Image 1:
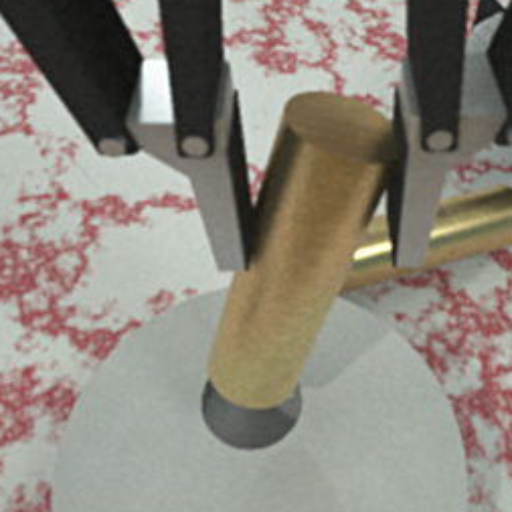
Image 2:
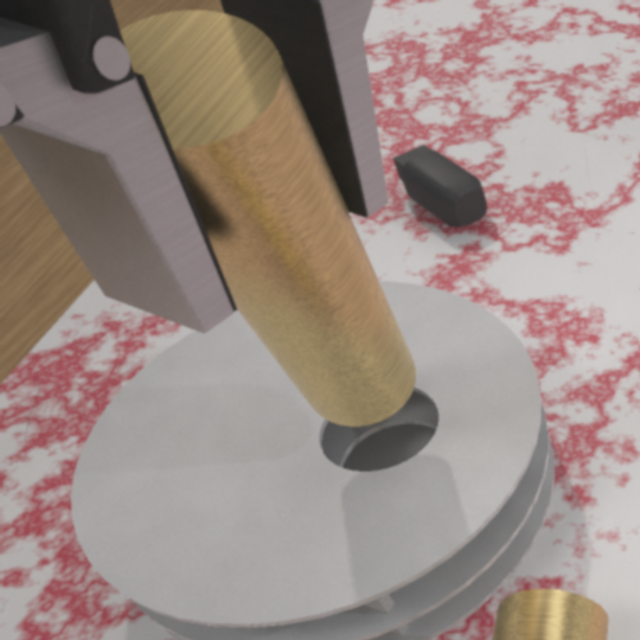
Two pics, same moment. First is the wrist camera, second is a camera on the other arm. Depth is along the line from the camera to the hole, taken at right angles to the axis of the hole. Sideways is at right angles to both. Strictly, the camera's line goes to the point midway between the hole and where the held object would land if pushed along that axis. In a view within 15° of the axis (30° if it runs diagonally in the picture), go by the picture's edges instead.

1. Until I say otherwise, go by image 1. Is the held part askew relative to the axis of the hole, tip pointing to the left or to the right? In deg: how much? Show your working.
Tip at (253, 368)
50 mm back along its center line: (300, 244)
If it were straight, that would be at (254, 270)
The difference has a component of 46.0 px to the right
At about 4.23 px/mm, that's 46.0 / 4.23 = 10.9 mm
Its tail end leans asin(10.9 / 50) = 13° that way, so its tip points to the left
Answer: Left, 13 degrees

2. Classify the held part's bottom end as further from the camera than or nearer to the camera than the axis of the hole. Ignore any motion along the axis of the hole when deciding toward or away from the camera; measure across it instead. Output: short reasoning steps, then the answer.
Image 1: tip at (253, 368), hole at (252, 399)
Image 2: tip at (360, 377), hole at (379, 425)
Let g be the gap along the axis, d the offset away from image 1's camera, and s the offset to the right in image 1
s ≈ 0.1 mm
In image 1 it looks 8.8 mm out along the axis: 0.4 g + 0.92 d = 8.8
In image 2 it looks 12.5 mm out along the axis: 0.73 g - 0.53 d - 0.43 s = 12.5
Solving: g = 18.3 mm, d = 1.6 mm
Answer: Further

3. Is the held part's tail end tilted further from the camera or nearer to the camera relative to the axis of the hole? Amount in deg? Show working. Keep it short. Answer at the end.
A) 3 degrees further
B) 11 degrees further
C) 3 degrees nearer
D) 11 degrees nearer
Tip at (253, 368)
50 mm back along its center line: (300, 244)
If it were straight, that would be at (254, 270)
The difference has a component of 31.4 px further from the camera
At about 3.42 px/mm, that's 31.4 / 3.42 = 9.2 mm
Its tail end leans asin(9.2 / 50) = 11° that way, so its tip points nearer to the camera
Answer: B
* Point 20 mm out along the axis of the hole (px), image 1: (252, 370)
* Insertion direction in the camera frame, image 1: [-0.10, 0.63, 0.77]
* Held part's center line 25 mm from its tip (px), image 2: (325, 318)
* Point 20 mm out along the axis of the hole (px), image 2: (353, 370)
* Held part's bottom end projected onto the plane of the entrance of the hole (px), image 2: (384, 427)
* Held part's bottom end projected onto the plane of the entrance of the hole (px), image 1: (252, 395)

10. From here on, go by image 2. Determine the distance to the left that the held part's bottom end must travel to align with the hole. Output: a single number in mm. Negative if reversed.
0.8

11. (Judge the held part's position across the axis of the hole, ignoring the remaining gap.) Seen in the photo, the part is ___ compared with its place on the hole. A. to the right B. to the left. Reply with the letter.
A
